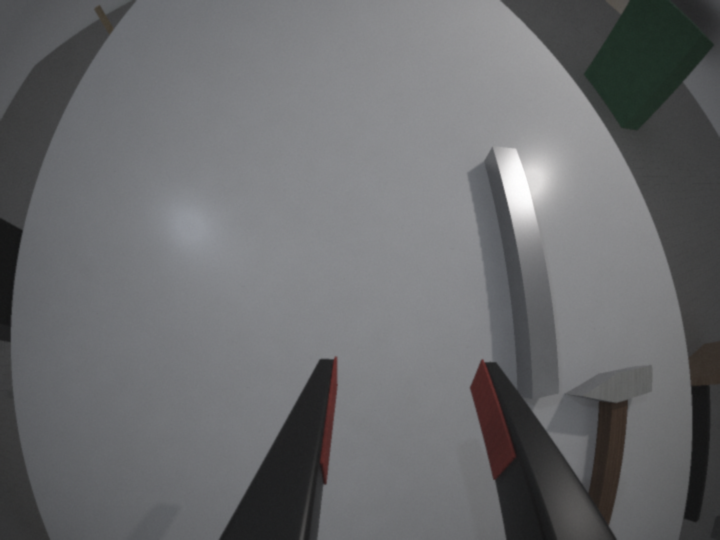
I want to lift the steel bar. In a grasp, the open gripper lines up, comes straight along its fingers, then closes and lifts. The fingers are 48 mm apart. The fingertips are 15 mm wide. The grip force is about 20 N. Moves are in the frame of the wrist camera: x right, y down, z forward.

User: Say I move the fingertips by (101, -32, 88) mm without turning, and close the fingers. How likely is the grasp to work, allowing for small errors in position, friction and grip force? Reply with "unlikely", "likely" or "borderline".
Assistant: borderline

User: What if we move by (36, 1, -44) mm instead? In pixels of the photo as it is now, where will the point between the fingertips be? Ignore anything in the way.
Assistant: (576, 420)

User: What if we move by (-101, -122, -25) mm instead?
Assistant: (140, 44)

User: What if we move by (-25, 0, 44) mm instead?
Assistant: (342, 344)
